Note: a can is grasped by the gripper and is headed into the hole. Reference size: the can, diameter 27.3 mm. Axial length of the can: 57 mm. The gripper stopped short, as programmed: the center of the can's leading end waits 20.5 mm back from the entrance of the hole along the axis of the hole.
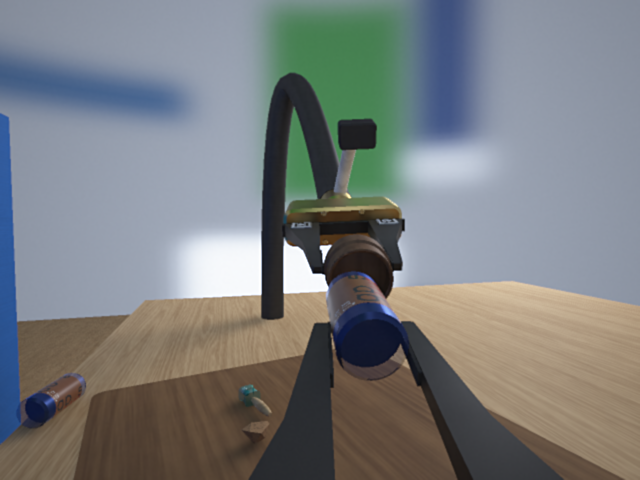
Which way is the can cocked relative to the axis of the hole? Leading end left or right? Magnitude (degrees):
left, 3 deg

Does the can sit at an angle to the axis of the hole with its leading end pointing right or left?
left

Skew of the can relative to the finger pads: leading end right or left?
left

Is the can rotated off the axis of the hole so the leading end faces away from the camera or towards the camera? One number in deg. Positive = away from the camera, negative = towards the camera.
3

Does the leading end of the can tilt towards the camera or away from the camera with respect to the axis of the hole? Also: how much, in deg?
away, 3 deg

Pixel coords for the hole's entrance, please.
(360, 281)

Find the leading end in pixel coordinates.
(352, 296)

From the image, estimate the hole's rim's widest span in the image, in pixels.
59 px

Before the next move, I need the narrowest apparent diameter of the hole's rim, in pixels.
55 px

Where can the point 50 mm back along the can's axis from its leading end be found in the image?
(369, 340)

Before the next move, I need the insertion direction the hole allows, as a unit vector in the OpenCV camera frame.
[-0.01, -0.25, 0.97]

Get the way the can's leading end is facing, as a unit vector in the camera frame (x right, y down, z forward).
[-0.05, -0.18, 0.98]

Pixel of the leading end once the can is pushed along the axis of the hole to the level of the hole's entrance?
(348, 281)
